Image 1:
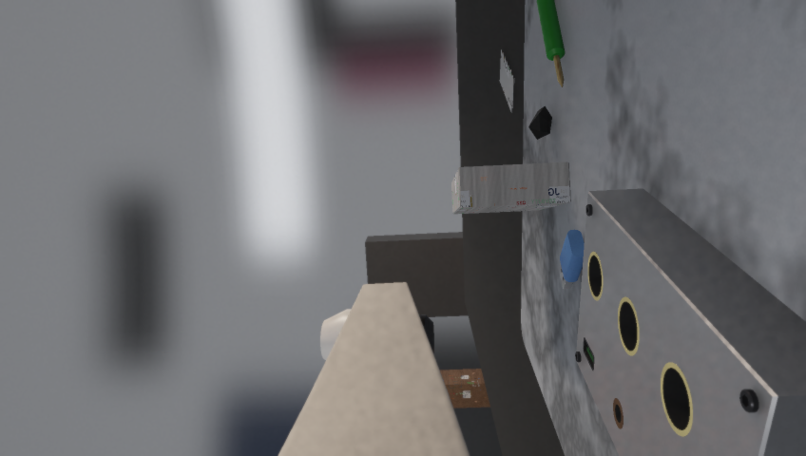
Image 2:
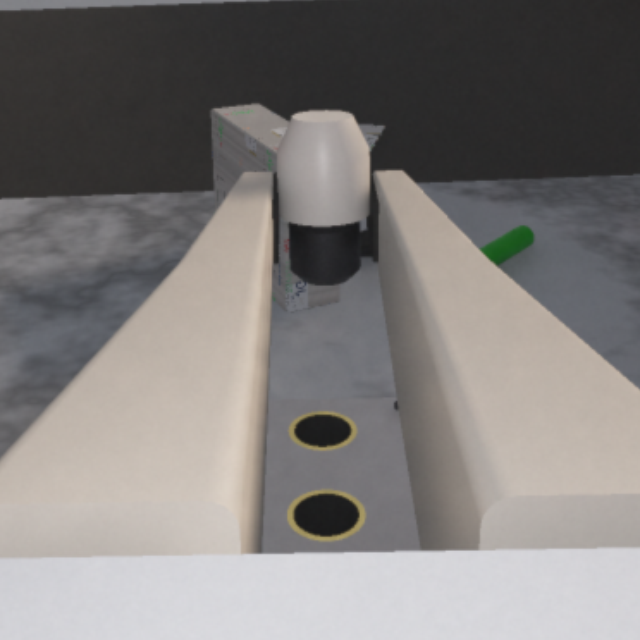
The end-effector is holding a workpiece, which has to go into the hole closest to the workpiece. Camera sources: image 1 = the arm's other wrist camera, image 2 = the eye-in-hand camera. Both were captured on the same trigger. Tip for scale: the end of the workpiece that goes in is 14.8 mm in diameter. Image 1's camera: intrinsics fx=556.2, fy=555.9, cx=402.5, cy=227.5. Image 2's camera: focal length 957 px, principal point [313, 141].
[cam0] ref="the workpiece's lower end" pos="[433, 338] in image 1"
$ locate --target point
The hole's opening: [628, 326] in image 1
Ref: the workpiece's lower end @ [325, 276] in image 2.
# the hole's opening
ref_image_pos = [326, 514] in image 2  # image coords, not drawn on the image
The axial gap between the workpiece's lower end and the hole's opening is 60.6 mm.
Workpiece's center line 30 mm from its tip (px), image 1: [338, 339]
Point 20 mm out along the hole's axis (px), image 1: [563, 328]
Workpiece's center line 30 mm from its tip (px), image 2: [322, 136]
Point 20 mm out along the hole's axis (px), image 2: [325, 438]
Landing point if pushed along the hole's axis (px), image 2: [327, 523]
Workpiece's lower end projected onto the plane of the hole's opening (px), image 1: [631, 331]

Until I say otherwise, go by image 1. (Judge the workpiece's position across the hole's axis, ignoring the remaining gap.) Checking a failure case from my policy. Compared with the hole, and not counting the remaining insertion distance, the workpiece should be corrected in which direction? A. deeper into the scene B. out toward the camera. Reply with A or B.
A

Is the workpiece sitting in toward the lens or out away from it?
in

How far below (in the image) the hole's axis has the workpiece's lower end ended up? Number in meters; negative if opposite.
0.0016

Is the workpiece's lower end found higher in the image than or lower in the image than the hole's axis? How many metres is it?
Lower, 0.0016 m

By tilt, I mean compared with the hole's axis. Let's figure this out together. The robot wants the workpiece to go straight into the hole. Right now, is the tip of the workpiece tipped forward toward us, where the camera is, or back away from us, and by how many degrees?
Forward toward us, 4 degrees.

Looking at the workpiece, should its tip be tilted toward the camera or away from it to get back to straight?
away

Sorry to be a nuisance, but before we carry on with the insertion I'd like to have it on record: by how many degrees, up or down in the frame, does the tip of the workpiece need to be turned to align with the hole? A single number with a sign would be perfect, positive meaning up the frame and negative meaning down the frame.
+2°

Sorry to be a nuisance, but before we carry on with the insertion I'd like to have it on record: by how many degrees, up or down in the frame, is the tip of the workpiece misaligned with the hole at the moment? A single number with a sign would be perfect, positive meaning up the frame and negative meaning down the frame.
-2°

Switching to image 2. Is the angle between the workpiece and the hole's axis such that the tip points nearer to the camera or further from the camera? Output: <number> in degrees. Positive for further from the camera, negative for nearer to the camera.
-4

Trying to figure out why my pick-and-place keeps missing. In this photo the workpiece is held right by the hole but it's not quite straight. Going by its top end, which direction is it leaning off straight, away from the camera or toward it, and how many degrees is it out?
Away from the camera, 4°
